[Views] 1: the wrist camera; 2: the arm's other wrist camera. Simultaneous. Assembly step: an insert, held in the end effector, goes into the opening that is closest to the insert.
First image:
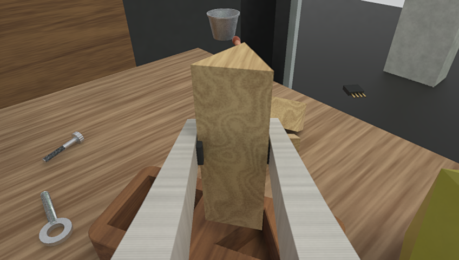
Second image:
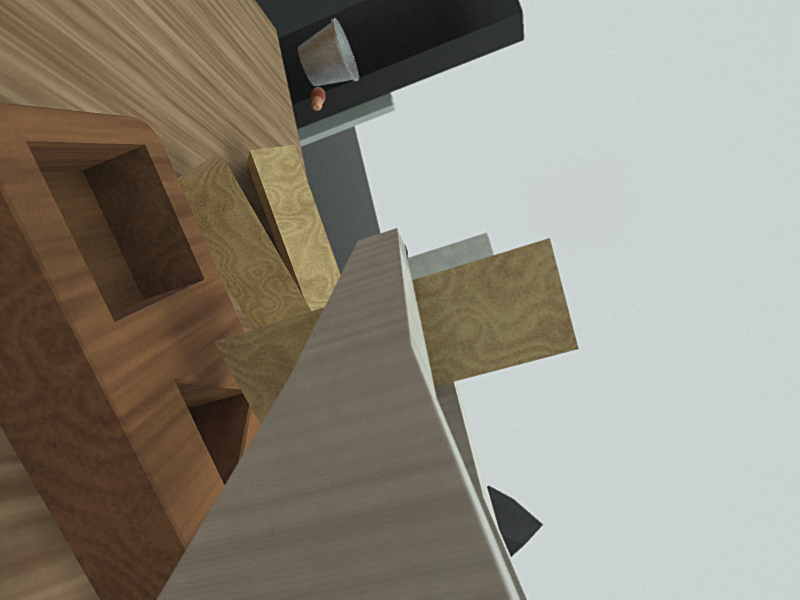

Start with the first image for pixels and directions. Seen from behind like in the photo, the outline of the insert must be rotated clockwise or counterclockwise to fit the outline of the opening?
clockwise
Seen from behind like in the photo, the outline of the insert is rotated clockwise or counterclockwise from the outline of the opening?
counterclockwise
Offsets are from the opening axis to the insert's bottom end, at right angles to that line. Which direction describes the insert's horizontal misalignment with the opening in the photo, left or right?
Left
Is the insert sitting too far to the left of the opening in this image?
Yes
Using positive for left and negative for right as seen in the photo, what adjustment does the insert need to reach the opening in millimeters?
-8.1 mm
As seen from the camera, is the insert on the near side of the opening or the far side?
far
